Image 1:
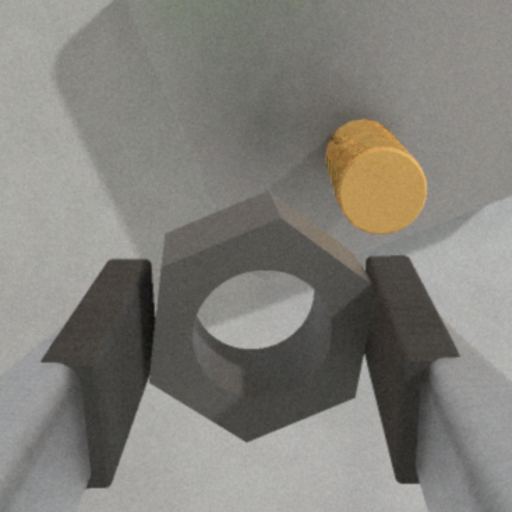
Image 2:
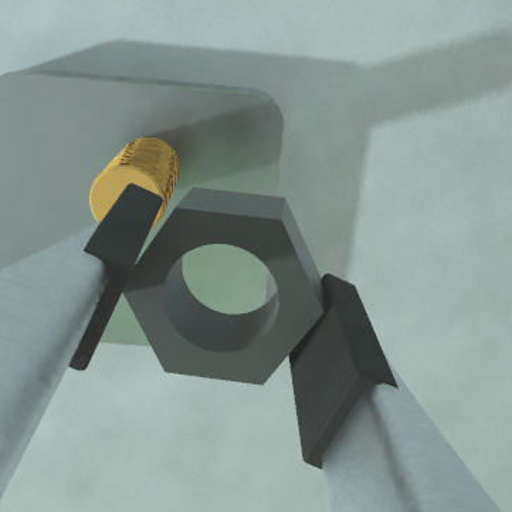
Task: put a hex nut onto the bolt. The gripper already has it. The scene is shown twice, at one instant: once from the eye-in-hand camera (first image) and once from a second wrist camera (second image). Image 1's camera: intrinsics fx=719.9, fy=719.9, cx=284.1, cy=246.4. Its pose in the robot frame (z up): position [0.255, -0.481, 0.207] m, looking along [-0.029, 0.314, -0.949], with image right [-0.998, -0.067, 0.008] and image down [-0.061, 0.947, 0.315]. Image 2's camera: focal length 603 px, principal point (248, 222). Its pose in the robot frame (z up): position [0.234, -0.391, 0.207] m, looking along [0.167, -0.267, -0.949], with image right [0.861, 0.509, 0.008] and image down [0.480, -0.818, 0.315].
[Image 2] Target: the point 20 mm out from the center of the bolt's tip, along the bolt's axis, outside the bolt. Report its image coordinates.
(110, 227)
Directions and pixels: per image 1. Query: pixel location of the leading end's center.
(253, 293)
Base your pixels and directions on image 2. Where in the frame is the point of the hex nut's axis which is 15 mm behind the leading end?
(222, 295)
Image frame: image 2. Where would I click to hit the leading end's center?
(231, 267)
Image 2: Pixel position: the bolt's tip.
(126, 202)
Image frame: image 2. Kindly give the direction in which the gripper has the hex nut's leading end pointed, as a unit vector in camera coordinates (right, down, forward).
[0.09, -0.27, 0.96]
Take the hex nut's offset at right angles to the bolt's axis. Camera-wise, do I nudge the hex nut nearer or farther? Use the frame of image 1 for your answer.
nearer
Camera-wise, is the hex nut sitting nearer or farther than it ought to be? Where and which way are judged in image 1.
farther
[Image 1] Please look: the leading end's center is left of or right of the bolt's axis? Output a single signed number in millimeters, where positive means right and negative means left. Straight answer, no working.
-27.9
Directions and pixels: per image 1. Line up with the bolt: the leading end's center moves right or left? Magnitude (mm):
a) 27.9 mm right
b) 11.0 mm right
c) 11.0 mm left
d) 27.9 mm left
a
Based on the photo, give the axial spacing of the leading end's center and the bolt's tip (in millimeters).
34.6 mm
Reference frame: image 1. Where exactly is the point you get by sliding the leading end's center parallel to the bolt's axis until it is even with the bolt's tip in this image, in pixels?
(259, 233)
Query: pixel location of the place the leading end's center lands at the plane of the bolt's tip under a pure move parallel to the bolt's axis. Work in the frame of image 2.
(234, 216)
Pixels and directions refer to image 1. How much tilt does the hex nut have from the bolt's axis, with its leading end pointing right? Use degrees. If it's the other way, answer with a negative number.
-6
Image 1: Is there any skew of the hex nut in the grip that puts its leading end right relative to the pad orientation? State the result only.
No
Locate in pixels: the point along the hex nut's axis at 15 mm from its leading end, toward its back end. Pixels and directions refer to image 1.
(261, 330)
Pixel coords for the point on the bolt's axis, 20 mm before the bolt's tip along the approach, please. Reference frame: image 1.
(397, 218)
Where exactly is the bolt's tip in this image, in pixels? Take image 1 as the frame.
(382, 192)
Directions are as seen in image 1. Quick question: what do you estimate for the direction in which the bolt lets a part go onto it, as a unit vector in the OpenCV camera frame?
[-0.01, -0.32, 0.95]
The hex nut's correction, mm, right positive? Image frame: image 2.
-27.5 mm
